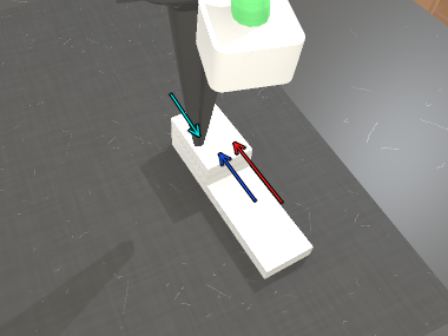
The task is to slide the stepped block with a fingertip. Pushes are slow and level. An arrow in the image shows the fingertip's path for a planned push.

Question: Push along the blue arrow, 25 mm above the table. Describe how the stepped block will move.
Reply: It slides along with almost no turn.
